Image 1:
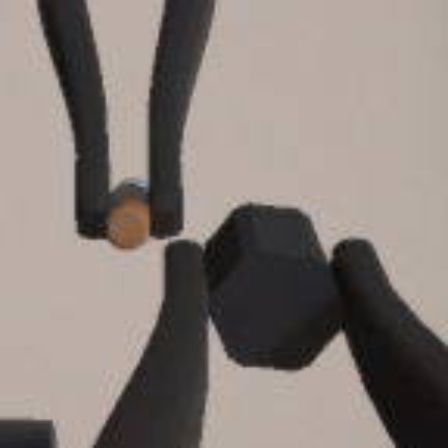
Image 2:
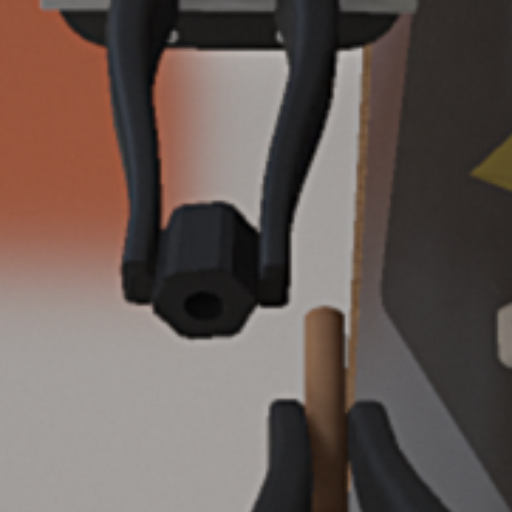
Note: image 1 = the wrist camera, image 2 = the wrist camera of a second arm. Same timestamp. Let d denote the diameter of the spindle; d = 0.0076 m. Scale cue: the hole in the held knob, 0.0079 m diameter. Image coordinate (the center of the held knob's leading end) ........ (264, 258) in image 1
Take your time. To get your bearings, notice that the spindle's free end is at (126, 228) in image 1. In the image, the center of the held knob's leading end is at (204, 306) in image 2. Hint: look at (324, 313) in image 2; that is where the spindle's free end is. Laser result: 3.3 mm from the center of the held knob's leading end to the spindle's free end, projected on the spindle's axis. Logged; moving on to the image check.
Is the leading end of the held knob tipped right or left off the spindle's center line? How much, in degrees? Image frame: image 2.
0°
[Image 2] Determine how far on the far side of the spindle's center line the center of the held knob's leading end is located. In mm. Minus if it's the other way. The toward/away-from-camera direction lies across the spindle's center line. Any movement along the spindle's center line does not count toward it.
4.4
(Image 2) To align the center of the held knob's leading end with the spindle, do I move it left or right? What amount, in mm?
right, 22.9 mm
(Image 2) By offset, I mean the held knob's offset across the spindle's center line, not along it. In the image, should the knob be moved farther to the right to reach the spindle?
Yes
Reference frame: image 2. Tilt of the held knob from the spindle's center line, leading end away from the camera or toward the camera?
toward
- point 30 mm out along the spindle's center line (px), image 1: (121, 241)
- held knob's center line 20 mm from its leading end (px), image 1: (276, 312)
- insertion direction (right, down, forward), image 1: [0.05, -0.01, 1.00]
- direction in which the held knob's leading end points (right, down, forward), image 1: [0.04, -0.33, 0.94]
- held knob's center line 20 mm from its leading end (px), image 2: (208, 238)
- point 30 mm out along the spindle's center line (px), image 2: (323, 177)
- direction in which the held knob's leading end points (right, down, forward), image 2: [-0.07, 0.73, -0.68]
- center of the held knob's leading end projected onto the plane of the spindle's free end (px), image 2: (203, 321)
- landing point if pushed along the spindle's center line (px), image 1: (262, 256)
